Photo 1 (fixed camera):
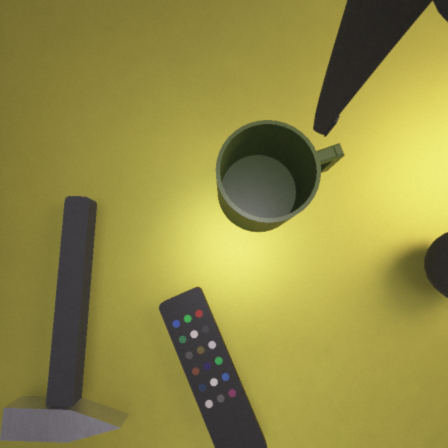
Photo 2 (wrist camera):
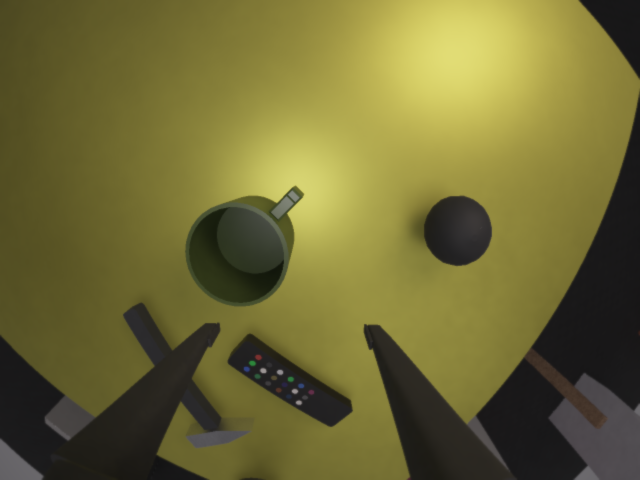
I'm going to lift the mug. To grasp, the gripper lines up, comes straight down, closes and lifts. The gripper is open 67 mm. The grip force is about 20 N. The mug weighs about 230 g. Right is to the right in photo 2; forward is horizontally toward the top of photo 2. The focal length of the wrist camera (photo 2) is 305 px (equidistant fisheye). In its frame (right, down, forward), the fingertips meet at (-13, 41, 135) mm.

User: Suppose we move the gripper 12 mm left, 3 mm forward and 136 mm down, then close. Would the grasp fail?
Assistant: No
